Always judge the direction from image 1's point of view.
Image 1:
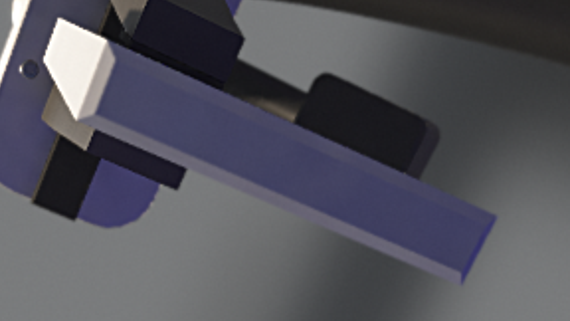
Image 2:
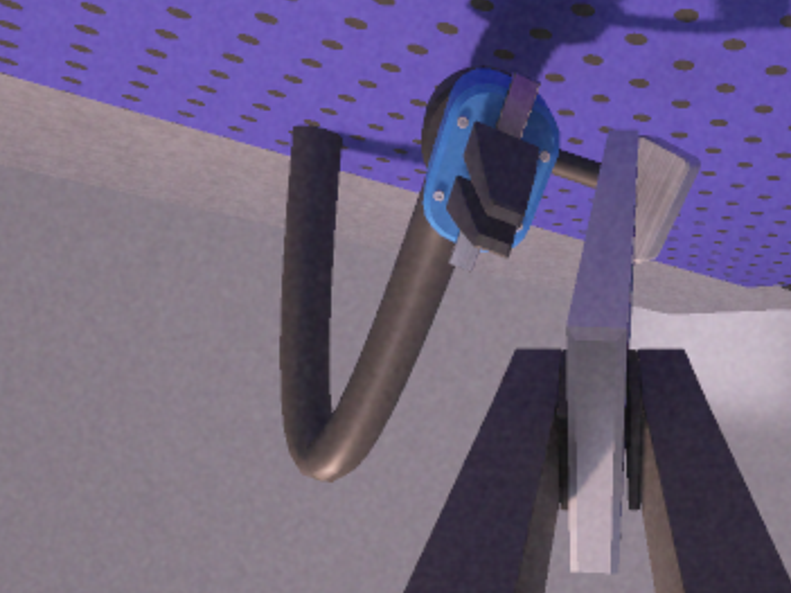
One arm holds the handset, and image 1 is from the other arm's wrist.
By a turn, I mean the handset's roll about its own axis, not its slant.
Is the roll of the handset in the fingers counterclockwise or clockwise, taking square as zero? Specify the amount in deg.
Counterclockwise, 0.6 degrees

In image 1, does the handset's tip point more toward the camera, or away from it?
Toward

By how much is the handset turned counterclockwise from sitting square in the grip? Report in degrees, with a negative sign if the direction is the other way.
0.6
